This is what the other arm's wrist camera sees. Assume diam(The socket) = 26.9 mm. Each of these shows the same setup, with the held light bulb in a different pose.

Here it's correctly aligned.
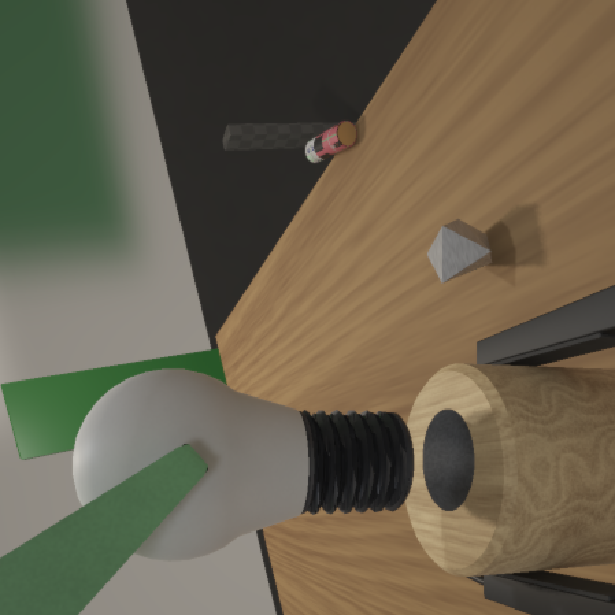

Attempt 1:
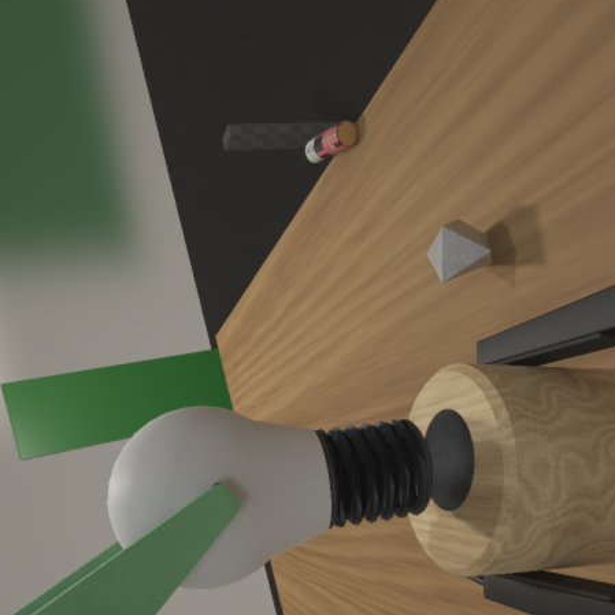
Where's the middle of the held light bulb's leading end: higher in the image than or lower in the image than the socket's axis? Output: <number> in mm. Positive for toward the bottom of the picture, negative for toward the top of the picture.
1.4

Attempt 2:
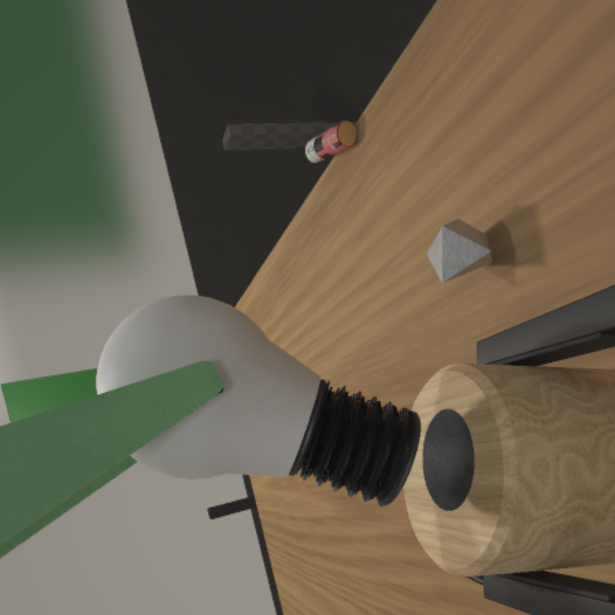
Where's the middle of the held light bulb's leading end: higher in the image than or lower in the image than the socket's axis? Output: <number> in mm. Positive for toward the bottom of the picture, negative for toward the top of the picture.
-0.2

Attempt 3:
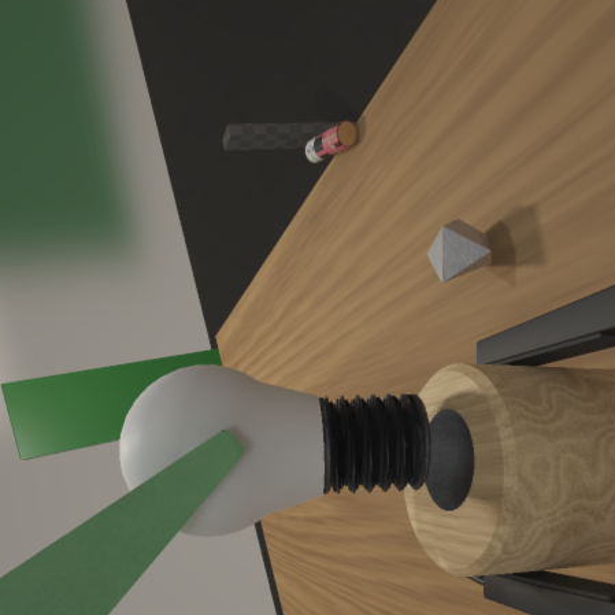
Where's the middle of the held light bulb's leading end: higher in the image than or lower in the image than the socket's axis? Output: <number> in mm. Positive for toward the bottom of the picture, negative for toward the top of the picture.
-5.0

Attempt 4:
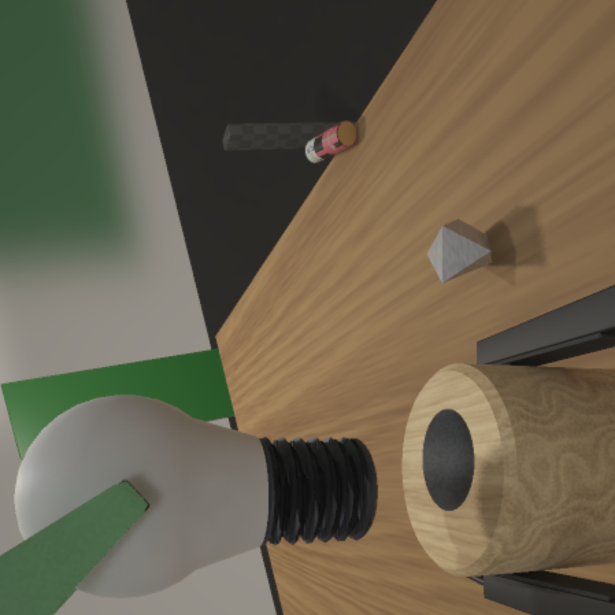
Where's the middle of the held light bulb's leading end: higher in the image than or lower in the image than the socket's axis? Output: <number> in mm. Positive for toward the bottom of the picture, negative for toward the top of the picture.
6.7

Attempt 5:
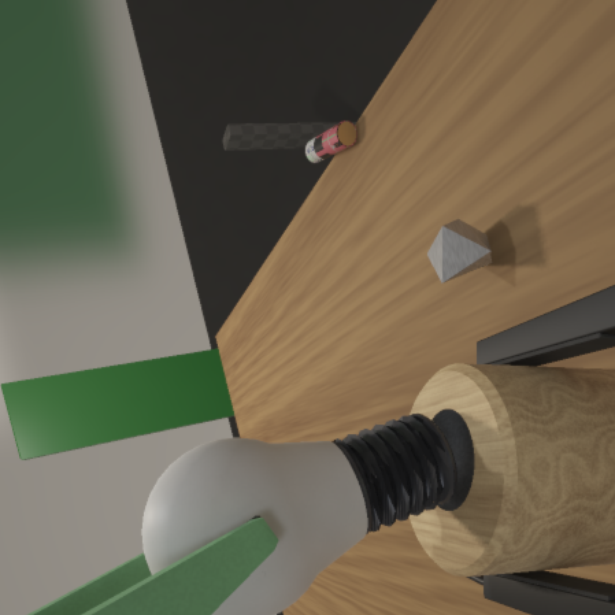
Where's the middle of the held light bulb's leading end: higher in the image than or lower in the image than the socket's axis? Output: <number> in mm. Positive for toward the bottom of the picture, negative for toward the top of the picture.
-0.7

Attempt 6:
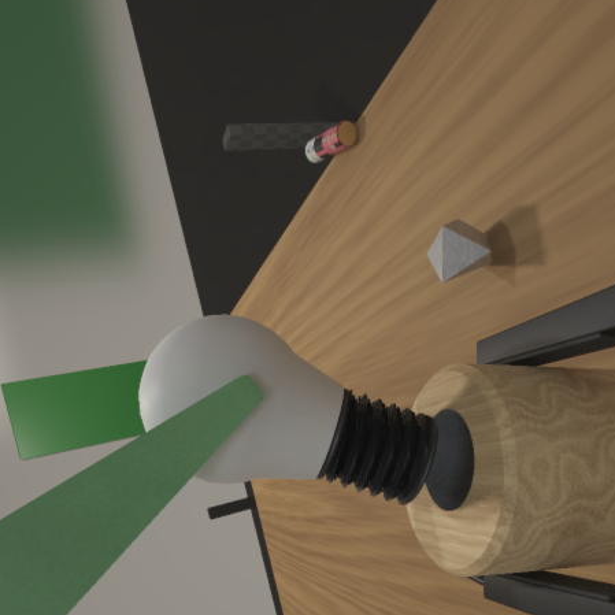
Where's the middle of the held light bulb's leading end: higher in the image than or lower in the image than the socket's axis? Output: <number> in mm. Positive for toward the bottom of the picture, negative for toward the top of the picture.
0.2

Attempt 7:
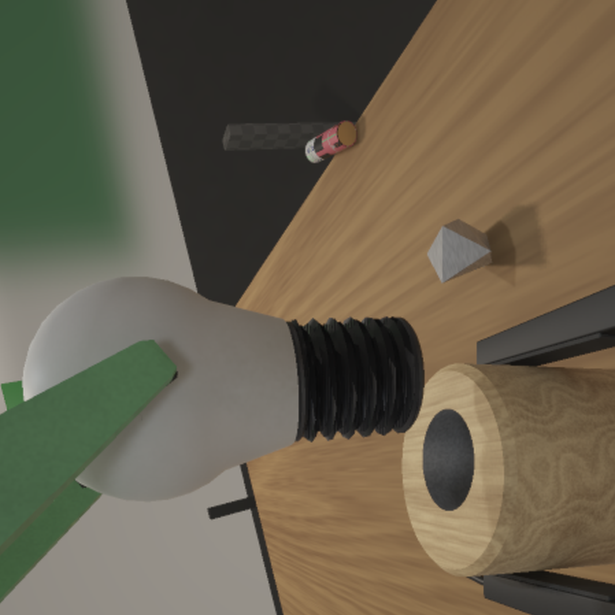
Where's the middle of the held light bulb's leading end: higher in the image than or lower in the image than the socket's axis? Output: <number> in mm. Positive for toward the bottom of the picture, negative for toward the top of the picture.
-20.2
